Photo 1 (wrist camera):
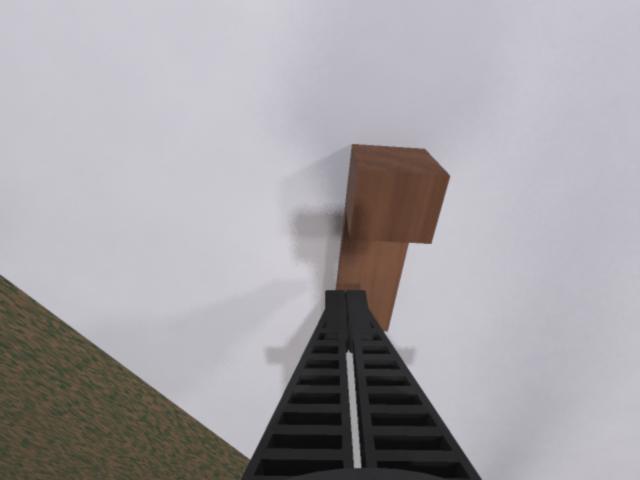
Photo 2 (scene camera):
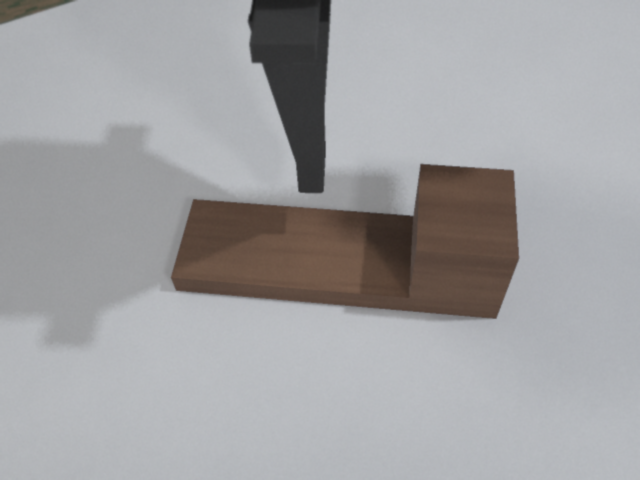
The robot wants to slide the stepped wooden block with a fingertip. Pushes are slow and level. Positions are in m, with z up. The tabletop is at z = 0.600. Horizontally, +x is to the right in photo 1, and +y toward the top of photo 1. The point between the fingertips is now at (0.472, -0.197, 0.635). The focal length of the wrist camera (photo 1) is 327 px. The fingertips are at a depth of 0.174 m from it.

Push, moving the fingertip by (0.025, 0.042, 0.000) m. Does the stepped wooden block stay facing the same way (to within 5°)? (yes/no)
yes

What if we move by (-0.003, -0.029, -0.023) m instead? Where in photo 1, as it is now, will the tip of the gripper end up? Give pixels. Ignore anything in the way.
(337, 307)

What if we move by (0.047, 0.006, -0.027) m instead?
(422, 259)

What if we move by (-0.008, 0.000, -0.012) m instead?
(329, 282)
